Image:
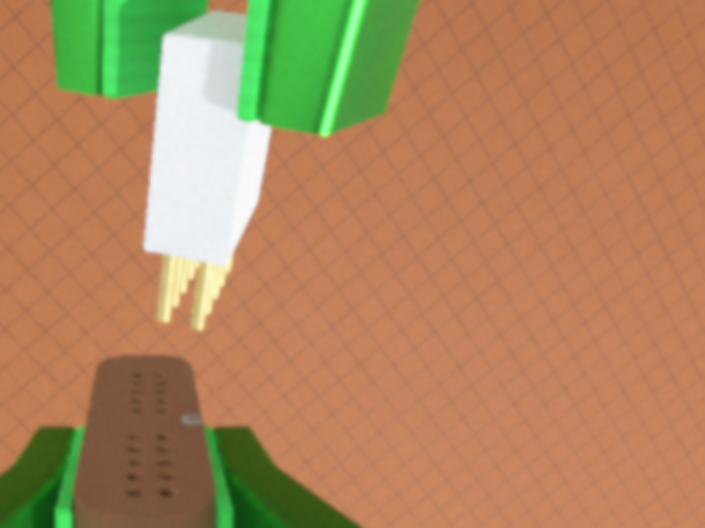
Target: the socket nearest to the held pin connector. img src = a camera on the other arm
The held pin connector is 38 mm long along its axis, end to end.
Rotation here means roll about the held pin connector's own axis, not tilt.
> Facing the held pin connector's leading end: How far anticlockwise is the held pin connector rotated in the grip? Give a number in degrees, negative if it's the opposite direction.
-18.9
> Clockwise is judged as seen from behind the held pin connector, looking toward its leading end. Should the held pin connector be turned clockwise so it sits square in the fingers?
yes
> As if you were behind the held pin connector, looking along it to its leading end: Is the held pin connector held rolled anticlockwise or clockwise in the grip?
anticlockwise
